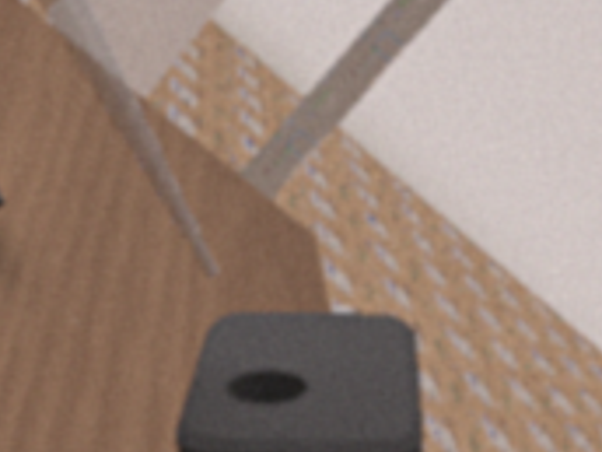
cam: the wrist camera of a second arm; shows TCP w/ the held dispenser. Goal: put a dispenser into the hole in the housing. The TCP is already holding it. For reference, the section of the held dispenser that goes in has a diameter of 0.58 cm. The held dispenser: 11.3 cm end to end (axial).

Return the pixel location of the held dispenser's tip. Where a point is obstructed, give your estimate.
(213, 274)
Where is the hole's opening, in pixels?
(267, 386)
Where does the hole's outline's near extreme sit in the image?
(268, 404)
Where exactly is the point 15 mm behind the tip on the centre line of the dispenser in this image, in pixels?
(139, 138)
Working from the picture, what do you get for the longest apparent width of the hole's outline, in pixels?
82
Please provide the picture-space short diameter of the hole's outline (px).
35
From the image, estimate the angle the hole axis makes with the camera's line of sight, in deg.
65
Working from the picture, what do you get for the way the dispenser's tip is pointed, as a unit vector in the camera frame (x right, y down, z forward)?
[0.41, 0.78, 0.48]
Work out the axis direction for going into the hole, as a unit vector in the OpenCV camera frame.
[0.00, 0.90, 0.44]
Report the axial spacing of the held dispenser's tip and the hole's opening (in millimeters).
9.1
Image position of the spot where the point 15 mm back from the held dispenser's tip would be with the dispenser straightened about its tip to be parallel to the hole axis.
(207, 120)
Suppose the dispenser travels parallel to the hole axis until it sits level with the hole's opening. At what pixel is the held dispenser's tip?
(216, 360)
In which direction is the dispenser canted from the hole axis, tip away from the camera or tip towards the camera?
Away
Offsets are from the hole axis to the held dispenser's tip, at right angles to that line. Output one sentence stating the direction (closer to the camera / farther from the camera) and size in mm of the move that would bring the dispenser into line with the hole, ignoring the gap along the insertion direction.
Move it 6.7 mm closer to the camera.
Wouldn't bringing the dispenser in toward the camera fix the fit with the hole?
Yes
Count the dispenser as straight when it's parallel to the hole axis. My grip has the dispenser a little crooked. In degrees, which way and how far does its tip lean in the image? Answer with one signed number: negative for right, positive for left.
-25°
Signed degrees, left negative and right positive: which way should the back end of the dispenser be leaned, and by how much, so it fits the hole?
+25°
